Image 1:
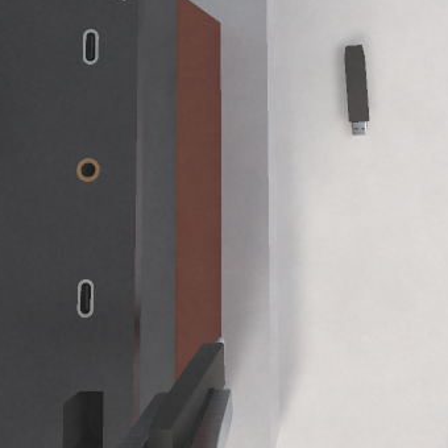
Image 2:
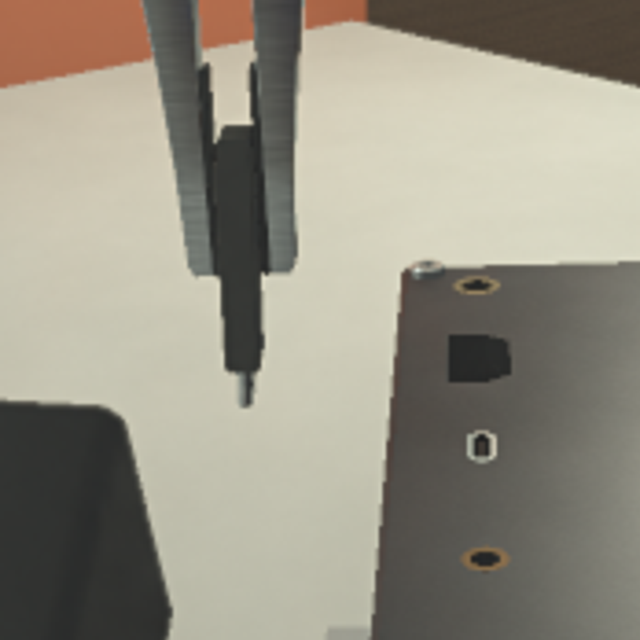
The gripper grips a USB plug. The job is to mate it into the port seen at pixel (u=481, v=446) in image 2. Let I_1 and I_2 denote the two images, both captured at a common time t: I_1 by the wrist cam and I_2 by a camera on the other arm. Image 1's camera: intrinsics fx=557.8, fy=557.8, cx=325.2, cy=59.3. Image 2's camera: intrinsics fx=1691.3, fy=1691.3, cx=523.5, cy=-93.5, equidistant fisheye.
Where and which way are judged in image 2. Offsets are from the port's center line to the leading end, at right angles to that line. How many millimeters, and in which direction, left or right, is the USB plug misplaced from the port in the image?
37.6 mm, left
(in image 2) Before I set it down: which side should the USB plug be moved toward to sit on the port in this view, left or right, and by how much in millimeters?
Right, 37.6 millimeters
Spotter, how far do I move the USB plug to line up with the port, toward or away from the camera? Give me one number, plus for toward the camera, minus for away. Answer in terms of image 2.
+16.6 mm
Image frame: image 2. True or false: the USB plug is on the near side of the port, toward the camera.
False
